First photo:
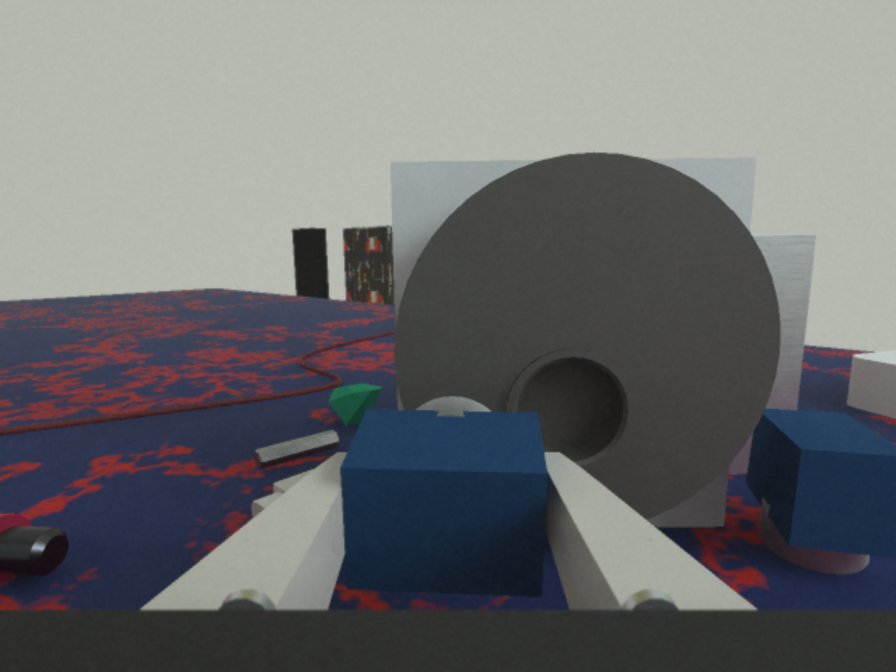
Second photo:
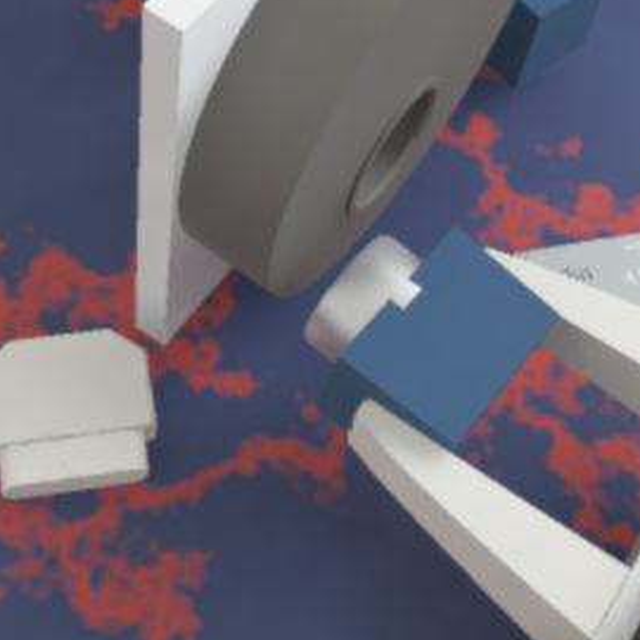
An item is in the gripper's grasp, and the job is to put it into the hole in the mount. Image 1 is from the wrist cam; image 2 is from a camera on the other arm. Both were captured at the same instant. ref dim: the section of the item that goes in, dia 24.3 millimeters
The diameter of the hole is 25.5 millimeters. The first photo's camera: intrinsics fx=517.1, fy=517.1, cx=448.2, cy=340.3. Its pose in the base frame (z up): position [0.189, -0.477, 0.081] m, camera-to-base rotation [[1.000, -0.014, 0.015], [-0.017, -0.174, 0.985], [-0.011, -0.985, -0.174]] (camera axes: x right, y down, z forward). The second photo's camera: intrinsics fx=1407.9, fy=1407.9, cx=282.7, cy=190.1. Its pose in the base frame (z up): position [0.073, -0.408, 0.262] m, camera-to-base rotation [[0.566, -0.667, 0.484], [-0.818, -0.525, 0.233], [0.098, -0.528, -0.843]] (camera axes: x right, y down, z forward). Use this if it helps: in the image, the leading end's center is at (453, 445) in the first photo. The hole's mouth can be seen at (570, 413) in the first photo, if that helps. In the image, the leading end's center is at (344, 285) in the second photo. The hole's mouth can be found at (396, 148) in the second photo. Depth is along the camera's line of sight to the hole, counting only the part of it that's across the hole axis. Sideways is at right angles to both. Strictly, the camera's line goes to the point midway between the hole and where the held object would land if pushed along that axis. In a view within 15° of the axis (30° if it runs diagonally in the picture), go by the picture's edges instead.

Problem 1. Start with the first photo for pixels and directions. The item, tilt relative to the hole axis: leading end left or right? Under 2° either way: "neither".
right

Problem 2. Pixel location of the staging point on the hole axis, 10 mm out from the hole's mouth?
(581, 427)

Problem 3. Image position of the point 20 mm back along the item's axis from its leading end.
(448, 490)

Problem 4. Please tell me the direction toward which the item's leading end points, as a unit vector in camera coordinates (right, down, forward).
[0.06, -0.23, 0.97]

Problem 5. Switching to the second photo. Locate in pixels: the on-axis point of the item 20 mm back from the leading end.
(430, 354)

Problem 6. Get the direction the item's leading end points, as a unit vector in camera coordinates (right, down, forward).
[-0.77, -0.60, 0.22]

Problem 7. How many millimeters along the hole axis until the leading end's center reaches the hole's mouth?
8 mm

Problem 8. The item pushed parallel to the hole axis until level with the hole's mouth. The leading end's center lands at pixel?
(309, 261)

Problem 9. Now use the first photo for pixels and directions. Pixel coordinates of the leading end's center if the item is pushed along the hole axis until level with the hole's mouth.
(453, 433)
